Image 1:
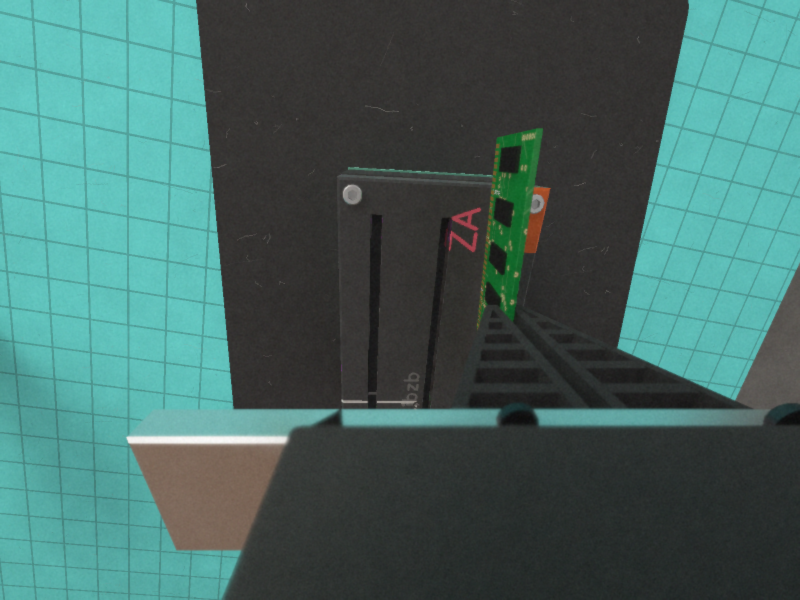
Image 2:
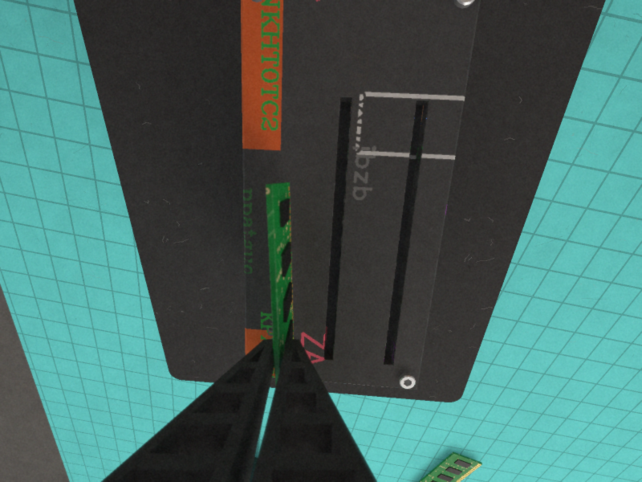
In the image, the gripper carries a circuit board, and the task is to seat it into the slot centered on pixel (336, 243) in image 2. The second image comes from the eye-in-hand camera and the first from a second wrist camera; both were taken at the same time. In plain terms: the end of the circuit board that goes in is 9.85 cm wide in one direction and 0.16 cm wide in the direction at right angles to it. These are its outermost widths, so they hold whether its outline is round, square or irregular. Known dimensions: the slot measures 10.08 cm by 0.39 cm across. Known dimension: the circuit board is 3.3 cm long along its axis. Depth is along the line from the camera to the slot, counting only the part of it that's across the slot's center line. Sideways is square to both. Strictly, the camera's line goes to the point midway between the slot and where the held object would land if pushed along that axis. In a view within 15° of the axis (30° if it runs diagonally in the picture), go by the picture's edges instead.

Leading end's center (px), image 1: x=483, y=282
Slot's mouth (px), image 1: x=433, y=340
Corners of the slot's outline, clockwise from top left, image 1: x=441, y=219, x=452, y=219, x=427, y=430, x=419, y=430
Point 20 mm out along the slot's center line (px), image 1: x=441, y=368
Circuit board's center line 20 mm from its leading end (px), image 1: x=498, y=304
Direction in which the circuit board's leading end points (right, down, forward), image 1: [0.00, -0.40, 0.92]
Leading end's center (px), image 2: x=291, y=311
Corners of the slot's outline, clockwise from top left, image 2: x=340, y=98, x=352, y=98, x=332, y=358, x=323, y=358
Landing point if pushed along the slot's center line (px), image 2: x=292, y=307
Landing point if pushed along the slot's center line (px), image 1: x=480, y=279

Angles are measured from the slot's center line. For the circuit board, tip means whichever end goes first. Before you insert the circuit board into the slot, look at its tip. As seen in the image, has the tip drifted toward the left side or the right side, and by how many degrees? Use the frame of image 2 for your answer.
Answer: The left side, 3 degrees

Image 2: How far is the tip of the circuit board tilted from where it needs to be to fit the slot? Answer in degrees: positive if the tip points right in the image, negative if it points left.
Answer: -3°

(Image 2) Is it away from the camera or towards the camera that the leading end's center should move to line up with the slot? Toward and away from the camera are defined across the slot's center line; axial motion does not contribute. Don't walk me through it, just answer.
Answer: Towards

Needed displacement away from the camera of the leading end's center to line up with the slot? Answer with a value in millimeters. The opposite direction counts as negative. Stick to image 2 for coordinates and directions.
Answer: -29.8

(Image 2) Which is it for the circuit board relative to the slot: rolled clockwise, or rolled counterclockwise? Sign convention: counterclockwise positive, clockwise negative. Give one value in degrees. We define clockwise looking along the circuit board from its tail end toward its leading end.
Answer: 3

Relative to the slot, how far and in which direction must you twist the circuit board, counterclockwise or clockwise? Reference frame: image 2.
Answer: Twist it 3° clockwise.
